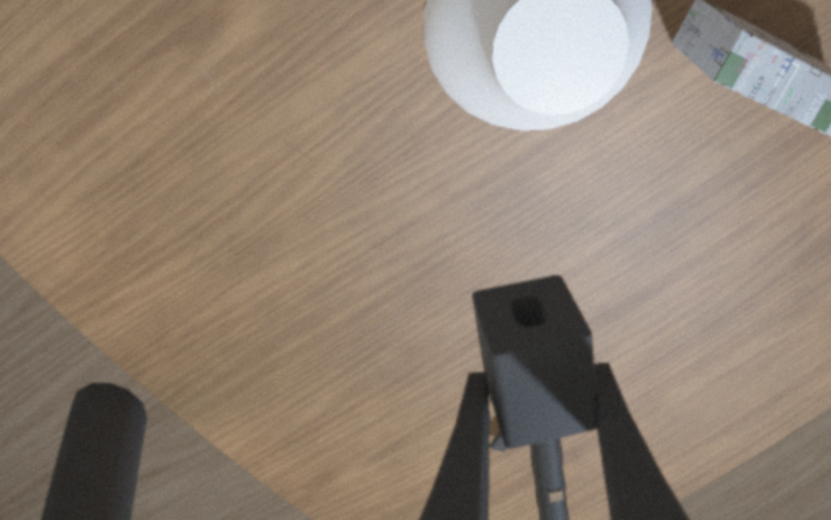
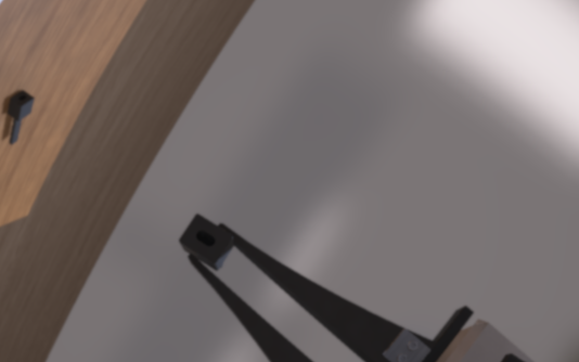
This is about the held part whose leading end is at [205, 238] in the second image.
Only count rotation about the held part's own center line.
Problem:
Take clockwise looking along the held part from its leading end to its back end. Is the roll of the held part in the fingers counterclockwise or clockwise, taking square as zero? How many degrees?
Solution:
11° counterclockwise

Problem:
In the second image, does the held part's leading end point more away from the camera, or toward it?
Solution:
toward

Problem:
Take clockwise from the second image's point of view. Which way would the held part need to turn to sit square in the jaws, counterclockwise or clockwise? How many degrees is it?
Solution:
11° clockwise

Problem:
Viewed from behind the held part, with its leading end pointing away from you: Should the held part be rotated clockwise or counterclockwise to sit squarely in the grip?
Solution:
counterclockwise

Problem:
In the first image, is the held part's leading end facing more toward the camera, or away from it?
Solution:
toward
